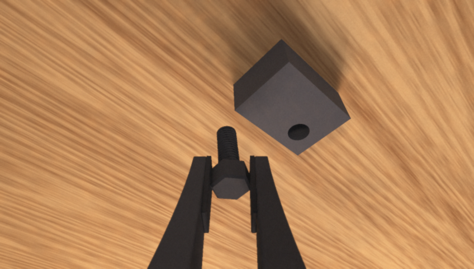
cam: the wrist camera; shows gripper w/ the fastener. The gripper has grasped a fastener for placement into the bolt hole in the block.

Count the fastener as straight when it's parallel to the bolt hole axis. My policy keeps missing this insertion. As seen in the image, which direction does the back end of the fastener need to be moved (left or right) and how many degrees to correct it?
Left, 2 degrees
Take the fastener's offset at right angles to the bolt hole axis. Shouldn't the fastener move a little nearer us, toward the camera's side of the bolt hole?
No
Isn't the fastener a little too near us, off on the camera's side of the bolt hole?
Yes
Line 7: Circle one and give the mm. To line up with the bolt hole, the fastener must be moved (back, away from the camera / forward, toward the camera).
Back, away from the camera, 8.0 mm
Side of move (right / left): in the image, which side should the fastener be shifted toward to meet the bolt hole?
Right
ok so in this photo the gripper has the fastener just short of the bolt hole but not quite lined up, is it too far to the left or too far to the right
too far to the left
